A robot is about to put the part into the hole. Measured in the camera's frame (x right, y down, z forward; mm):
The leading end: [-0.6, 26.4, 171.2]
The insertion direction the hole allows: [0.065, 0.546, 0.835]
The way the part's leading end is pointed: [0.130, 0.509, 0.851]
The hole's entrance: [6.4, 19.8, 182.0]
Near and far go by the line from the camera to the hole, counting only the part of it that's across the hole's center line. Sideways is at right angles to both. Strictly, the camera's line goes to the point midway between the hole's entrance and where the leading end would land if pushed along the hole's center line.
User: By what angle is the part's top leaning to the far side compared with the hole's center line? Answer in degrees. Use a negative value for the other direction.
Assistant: -2
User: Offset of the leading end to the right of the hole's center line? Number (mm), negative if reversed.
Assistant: -8
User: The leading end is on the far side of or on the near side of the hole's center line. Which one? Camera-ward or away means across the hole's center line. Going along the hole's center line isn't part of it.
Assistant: near side
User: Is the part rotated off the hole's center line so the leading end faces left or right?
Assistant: right
